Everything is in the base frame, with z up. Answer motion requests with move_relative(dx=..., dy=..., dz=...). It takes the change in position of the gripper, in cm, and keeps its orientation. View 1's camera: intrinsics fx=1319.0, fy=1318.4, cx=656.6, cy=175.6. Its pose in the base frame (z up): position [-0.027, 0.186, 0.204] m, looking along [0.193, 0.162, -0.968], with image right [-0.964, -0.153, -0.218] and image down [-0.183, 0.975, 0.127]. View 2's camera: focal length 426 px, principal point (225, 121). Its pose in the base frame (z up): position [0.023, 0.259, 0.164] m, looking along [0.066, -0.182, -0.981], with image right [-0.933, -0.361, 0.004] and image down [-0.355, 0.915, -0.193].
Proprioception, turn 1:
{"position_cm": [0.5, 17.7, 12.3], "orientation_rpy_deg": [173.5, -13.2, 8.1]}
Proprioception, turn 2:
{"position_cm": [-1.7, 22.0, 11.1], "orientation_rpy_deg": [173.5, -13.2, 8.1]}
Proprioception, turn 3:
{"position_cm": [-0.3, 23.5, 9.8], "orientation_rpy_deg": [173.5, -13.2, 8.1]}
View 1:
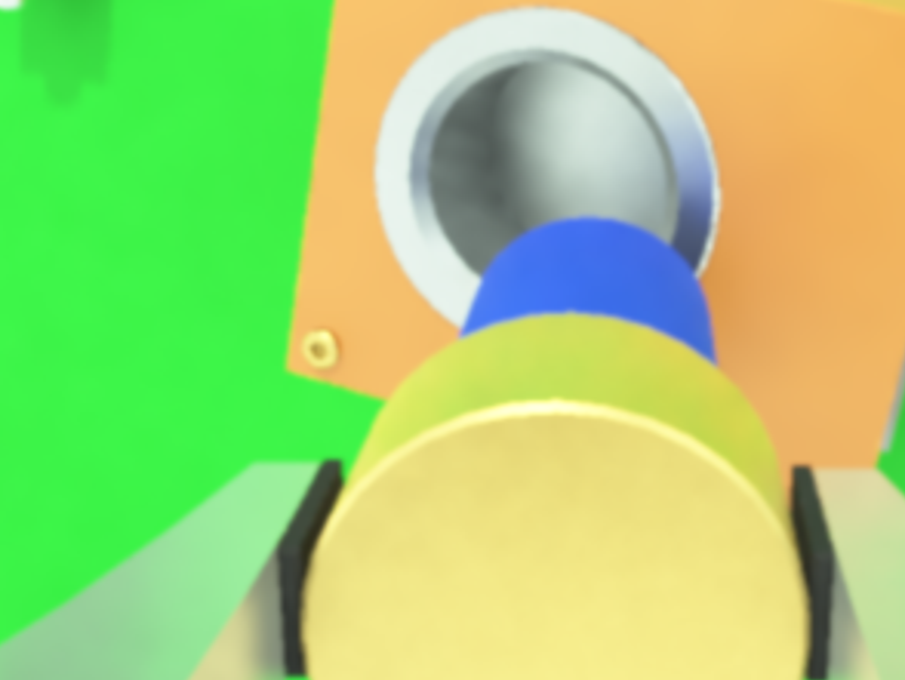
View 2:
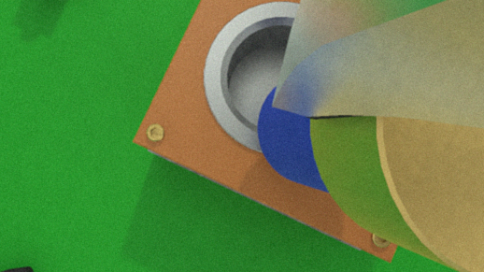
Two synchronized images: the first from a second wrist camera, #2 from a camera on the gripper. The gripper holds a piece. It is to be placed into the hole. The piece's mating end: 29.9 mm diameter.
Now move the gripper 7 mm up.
move_relative(dx=0.0, dy=0.0, dz=0.7)

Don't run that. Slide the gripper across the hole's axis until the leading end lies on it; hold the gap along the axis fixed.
move_relative(dx=1.2, dy=-1.3, dz=0.1)
